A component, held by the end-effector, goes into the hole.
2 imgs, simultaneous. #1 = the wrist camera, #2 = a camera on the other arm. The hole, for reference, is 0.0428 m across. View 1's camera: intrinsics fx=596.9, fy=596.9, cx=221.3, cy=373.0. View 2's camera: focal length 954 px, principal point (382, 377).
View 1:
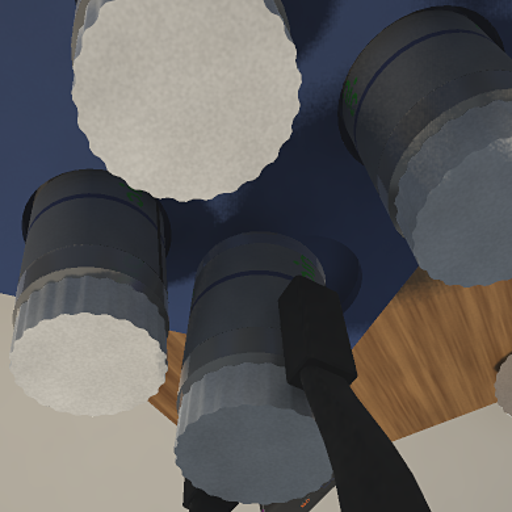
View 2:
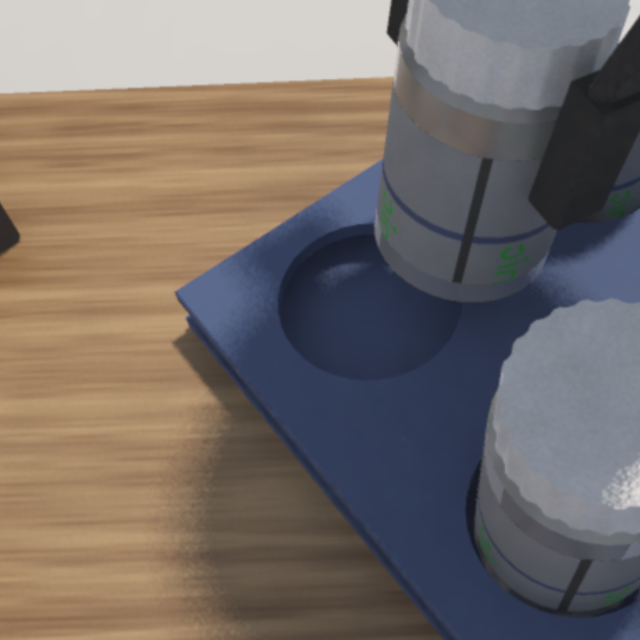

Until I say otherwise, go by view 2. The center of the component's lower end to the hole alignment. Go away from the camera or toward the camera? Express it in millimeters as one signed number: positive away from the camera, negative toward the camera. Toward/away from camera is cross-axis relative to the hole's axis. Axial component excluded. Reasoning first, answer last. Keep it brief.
View 2: leading end at (460, 239), hole at (369, 298)
View 1: leading end at (259, 284), hole at (298, 289)
Let g be the gap along the axis, d the offset away from view 2's camera, and s the offset to the right in view 2
s ≈ 20.6 mm
In view 2 it looks 11.0 mm out along the axis: 0.54 g + 0.84 d - 0.07 s = 11.0
In view 1 it looks -10.4 mm across the axis (right is positive): -0.98 d - 0.21 s = -10.4
Solving: g = 13.4 mm, d = 6.2 mm
Final answer: -6.2
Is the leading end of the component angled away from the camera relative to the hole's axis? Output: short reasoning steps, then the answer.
Leading end at (460, 239)
50 mm back along its center line: (506, 49)
If it were straight, that would be at (469, 69)
The difference has a component of 21.6 px away from the camera
At about 4.16 px/mm, that's 21.6 / 4.16 = 5.2 mm
Its back end leans asin(5.2 / 50) = 6° that way, so its leading end points toward the camera
Final answer: No
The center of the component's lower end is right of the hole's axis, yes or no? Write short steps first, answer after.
Leading end at (460, 239), hole at (369, 298)
Gap along the axis ≈ 13.6 mm
Pushed straight in, it lands at (458, 273)
Its miss has a component of 89.1 px right
Scale that way ≈ 4.31 px/mm
Offset = 89.1 / 4.31 = 20.7 mm
Final answer: Yes
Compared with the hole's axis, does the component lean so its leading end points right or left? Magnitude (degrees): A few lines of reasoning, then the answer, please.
Leading end at (460, 239)
50 mm back along its center line: (506, 49)
If it were straight, that would be at (469, 69)
The difference has a component of 38.5 px right
At about 5.71 px/mm, that's 38.5 / 5.71 = 6.7 mm
Its back end leans asin(6.7 / 50) = 8° that way, so its leading end points left
Final answer: Left, 8 deg
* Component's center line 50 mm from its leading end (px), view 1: (257, 411)
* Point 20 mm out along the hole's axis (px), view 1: (309, 331)
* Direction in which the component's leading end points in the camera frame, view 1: [0.06, -0.71, 0.70]
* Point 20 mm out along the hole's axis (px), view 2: (364, 247)
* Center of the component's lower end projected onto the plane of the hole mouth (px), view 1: (253, 255)
